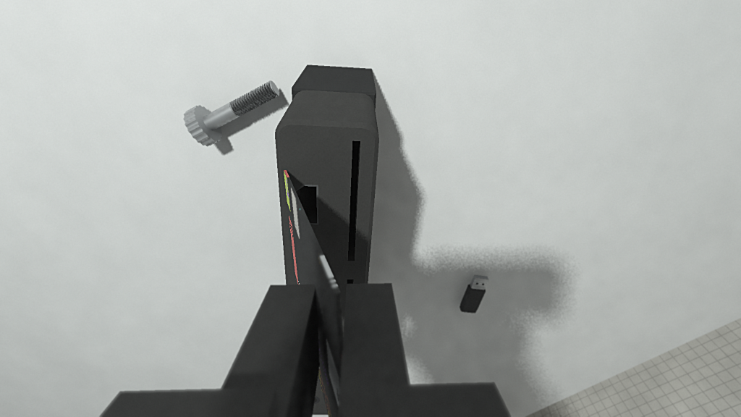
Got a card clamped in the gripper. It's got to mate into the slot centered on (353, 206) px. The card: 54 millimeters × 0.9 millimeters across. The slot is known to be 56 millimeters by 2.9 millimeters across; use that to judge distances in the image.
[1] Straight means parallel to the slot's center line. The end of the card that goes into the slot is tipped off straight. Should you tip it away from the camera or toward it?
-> toward
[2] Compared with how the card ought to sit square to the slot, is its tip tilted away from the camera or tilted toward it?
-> Away from the camera
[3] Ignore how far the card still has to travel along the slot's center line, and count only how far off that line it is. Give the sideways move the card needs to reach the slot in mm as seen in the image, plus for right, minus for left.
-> +23 mm
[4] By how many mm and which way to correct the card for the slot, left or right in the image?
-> 23 mm right
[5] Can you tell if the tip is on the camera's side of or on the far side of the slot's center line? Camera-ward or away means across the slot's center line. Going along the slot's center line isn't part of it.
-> far side
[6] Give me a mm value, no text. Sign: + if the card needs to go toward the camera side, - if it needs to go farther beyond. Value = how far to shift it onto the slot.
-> 14
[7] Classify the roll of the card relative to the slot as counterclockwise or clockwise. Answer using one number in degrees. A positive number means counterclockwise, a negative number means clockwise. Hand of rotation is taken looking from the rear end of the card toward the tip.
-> +3
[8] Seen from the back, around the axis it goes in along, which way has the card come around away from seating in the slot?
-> Counterclockwise
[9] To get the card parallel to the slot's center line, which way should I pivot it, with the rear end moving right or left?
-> left
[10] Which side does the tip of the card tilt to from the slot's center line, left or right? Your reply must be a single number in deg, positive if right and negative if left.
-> -14
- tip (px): (291, 234)
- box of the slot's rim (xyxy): [347, 140, 360, 261]
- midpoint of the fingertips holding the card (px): (333, 321)
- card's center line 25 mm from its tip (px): (300, 263)
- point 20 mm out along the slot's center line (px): (353, 235)
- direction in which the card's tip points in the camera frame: [-0.31, -0.34, 0.89]
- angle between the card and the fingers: 17°
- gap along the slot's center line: 5 mm
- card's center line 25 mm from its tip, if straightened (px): (280, 275)
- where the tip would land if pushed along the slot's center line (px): (293, 227)
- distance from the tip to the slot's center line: 27 mm
